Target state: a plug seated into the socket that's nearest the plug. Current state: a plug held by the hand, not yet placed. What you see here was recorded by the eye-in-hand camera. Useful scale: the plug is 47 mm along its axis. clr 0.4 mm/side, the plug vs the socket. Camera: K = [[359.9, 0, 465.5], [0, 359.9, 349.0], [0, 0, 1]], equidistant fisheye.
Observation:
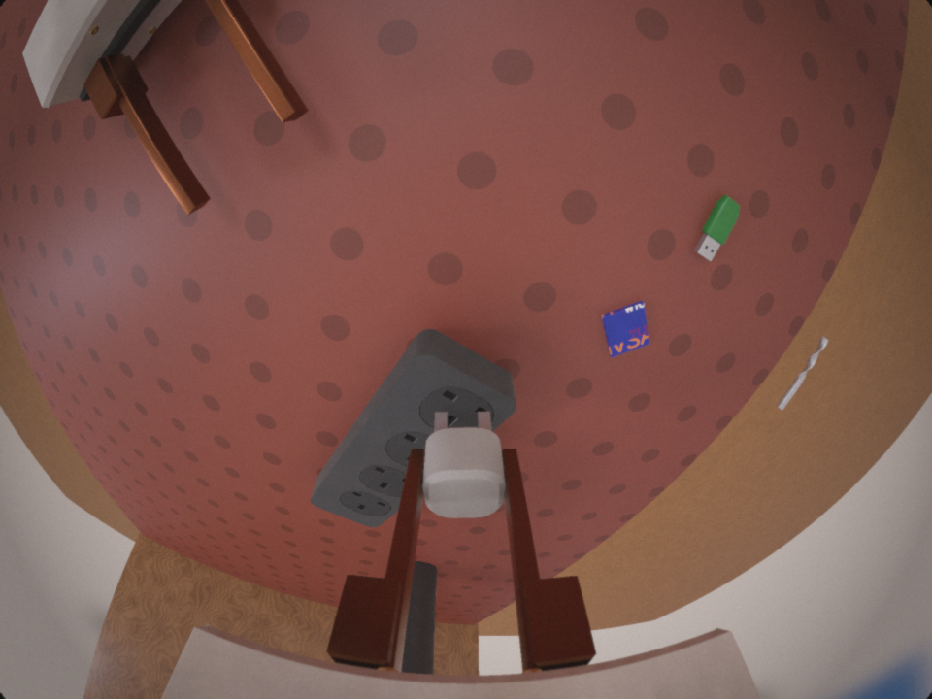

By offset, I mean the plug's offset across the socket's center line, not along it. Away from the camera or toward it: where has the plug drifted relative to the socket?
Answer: Toward it
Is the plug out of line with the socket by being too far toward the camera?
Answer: Yes
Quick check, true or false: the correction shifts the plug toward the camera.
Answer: False
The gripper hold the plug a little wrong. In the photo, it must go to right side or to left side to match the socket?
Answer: Left side
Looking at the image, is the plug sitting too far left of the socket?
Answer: No
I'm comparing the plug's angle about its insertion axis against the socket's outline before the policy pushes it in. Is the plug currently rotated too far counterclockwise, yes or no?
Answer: Yes.
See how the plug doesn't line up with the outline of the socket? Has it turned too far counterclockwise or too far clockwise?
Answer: counterclockwise
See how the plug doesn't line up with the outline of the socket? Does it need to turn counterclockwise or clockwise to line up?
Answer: clockwise
